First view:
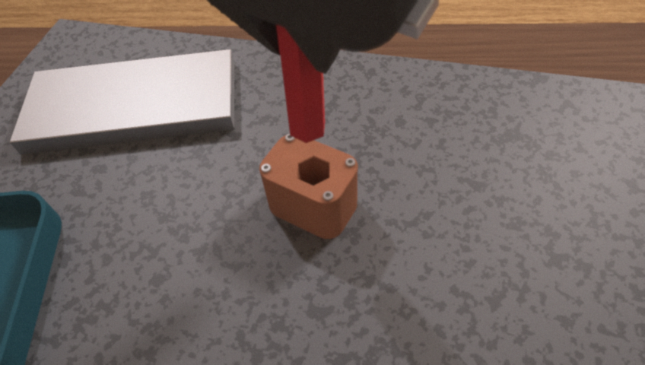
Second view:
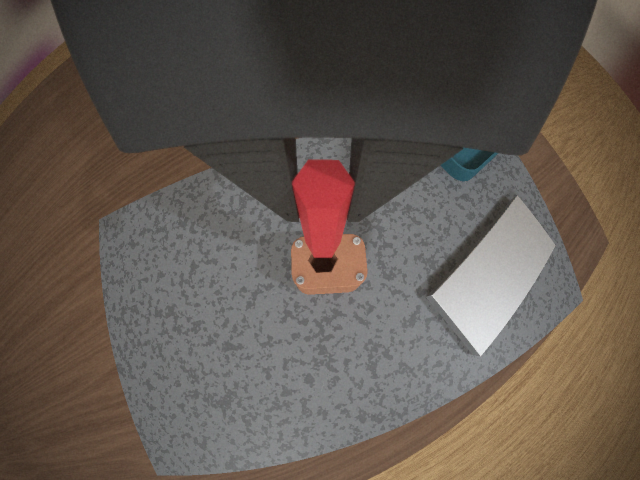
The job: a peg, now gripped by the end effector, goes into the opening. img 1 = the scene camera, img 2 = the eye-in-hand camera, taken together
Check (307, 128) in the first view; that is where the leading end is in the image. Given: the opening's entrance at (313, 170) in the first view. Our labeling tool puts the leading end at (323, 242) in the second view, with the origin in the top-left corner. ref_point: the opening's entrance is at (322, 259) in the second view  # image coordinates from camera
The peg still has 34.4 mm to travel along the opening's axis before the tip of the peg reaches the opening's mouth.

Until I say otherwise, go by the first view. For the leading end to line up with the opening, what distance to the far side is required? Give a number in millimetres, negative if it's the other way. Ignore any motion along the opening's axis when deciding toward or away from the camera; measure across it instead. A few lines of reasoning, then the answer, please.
The first view: leading end at (307, 128), opening at (313, 170)
The second view: leading end at (323, 242), opening at (322, 259)
Let g be the gap along the axis, d the offset away from the first view's camera, and s the offset to the right in the first view
s ≈ -0.5 mm
In the first view it looks 20.1 mm out along the axis: 0.6 g + 0.8 d = 20.1
In the second view it looks 8.8 mm out along the axis: 0.23 g - 0.75 d - 0.62 s = 8.8
Solving: g = 34.5 mm, d = -0.7 mm
Answer: +0.7
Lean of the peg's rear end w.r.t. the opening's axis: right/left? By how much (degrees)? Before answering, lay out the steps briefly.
Leading end at (307, 128)
30 mm back along its center line: (303, 80)
If it were straight, that would be at (302, 81)
The difference has a component of 1.7 px right
At about 2.33 px/mm, that's 1.7 / 2.33 = 0.7 mm
Its rear end leans asin(0.7 / 30) = 1° that way, so its leading end points left
Answer: right, 1°
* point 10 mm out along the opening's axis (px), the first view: (312, 159)
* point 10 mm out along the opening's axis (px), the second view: (323, 255)
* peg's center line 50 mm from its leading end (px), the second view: (323, 207)
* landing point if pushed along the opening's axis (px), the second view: (322, 257)
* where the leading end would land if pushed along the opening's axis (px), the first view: (312, 171)
